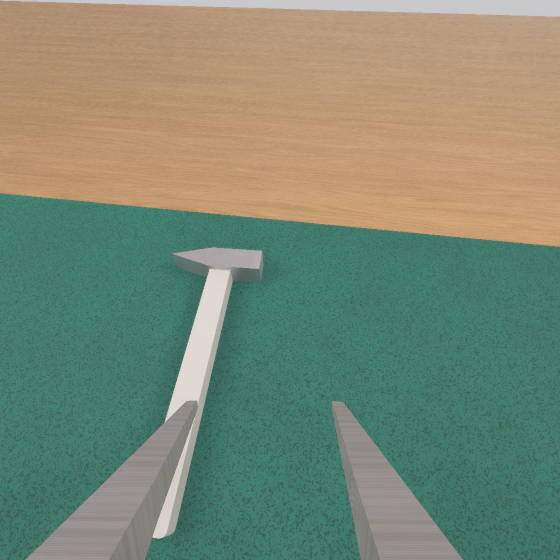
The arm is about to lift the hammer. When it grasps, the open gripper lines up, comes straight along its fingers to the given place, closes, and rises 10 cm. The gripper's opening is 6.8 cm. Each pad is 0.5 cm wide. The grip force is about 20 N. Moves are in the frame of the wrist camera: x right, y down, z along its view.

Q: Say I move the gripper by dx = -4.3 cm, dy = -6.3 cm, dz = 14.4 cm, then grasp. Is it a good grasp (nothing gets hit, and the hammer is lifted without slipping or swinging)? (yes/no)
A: no

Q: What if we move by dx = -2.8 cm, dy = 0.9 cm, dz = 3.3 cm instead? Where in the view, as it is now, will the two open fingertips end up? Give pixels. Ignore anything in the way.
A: (166, 396) and (276, 397)

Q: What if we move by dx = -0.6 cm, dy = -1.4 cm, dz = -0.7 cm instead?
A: (181, 380) and (322, 381)
